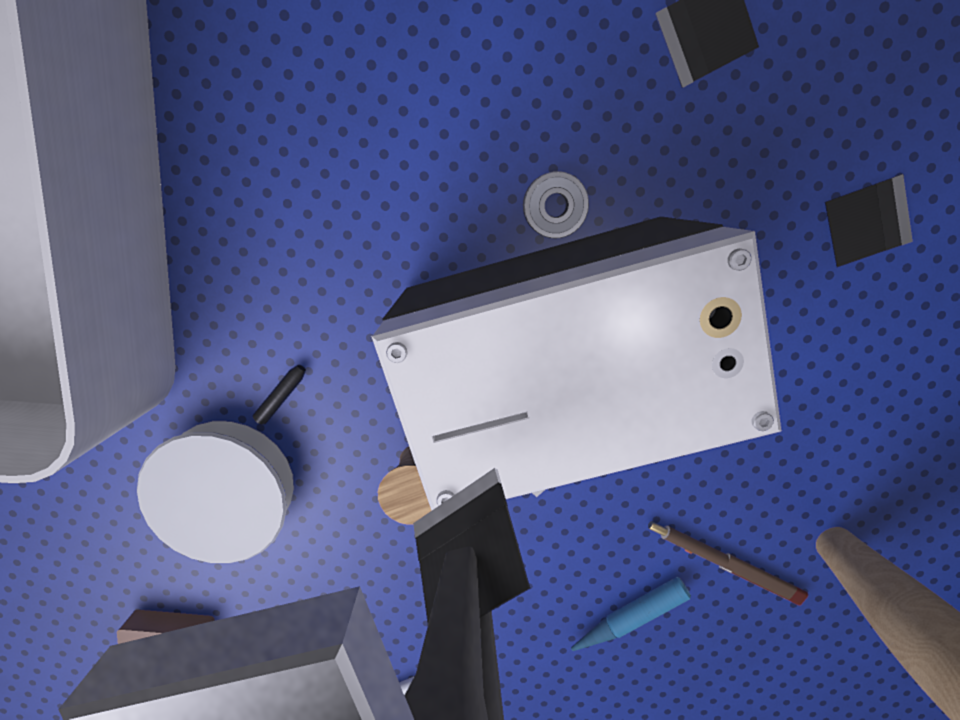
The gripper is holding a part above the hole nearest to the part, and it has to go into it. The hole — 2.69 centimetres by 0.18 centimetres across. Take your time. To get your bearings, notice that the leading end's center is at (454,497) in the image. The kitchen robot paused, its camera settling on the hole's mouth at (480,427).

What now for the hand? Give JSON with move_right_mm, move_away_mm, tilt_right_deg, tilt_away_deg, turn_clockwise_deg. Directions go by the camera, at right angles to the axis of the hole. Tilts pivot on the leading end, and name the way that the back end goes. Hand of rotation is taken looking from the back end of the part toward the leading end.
{"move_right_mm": 5.8, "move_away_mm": -7.9, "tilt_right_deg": -13, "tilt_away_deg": -25, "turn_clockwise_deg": 27}
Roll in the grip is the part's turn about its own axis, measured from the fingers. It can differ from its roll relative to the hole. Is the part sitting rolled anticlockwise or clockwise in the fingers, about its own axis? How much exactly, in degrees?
28.5° anticlockwise
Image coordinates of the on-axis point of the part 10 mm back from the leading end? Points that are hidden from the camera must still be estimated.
(461,534)
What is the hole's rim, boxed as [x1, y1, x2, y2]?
[432, 411, 528, 442]
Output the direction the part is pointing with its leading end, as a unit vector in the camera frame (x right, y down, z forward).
[-0.20, -0.66, 0.72]
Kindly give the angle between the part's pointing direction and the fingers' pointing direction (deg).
28.2
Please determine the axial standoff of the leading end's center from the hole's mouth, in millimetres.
23.7
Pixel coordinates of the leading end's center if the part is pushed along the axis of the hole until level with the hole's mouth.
(457,452)
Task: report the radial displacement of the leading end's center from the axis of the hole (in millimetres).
9.8
